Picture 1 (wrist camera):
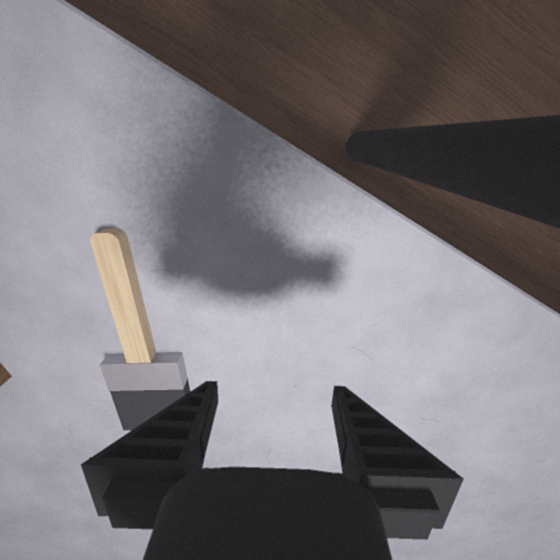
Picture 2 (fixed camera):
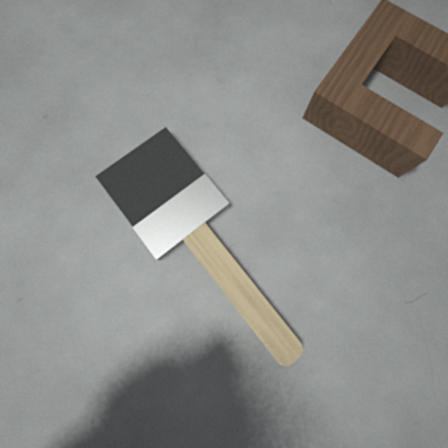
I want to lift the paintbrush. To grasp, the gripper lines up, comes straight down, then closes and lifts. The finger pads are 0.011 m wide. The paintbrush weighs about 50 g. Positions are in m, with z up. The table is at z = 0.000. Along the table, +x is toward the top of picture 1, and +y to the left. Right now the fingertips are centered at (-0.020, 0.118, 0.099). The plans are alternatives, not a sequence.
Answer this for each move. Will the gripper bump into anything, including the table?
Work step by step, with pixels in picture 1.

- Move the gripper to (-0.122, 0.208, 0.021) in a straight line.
Path of the gripper's tip: (275, 393) to (163, 417)
Height above the table: 0.099 m to 0.021 m
Nothing is in the way.
Answer: No.

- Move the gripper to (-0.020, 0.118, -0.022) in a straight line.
Path of the gripper's tip: (275, 393) to (279, 276)
Height above the table: 0.099 m to -0.022 m
After 0.100 m, a finger hits the table at (245, 280).
Answer: Yes.

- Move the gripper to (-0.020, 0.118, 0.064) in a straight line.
Path of the gripper's tip: (275, 393) to (277, 342)
Height above the table: 0.099 m to 0.064 m
Nothing is in the way.
Answer: No.

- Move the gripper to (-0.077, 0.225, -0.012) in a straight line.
Path of the gripper's tip: (275, 393) to (149, 344)
Height above the table: 0.099 m to -0.012 m
After 0.130 m, a finger hits the paintbrush at (132, 355).
Answer: Yes.

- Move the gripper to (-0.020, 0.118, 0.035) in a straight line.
Path of the gripper's tip: (275, 393) to (278, 314)
Height above the table: 0.099 m to 0.035 m
Nothing is in the way.
Answer: No.
